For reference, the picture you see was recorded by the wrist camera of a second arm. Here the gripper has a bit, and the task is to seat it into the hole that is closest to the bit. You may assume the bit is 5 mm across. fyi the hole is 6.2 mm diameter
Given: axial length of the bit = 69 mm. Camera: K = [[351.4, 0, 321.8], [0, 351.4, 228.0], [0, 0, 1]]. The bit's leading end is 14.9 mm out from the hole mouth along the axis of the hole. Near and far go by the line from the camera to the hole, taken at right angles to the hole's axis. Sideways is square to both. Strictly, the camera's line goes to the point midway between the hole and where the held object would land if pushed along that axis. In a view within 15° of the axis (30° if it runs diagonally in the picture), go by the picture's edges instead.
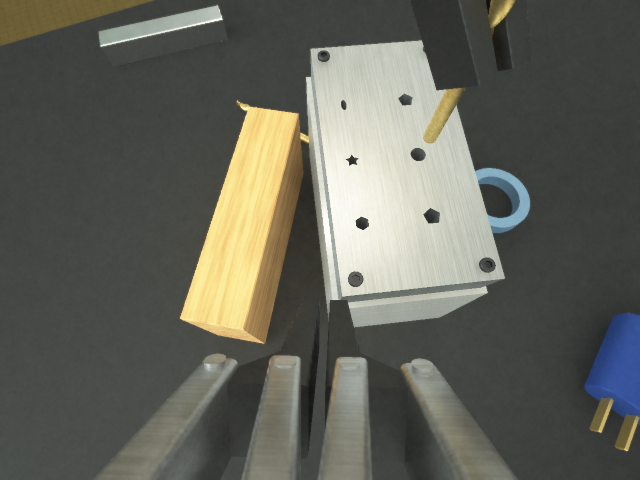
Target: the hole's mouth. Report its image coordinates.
[418, 154]
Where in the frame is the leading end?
[429, 138]
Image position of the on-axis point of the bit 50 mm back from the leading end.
[494, 15]
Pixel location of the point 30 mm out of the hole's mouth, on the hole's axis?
[443, 106]
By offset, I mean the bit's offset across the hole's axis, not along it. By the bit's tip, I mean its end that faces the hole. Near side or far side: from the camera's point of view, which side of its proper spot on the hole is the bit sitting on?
Near side
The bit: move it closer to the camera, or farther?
Farther
